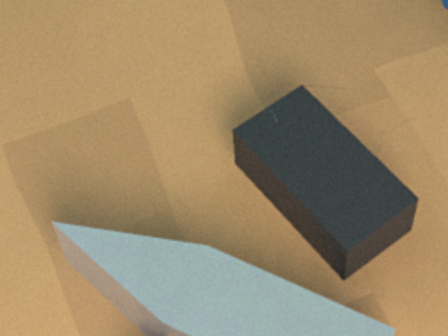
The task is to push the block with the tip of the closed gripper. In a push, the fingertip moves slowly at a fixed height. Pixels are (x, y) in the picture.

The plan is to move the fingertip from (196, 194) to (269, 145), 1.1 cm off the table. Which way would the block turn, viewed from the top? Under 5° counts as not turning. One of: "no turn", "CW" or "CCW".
CW

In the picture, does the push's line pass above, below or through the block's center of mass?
Above it

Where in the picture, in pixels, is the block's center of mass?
(322, 180)
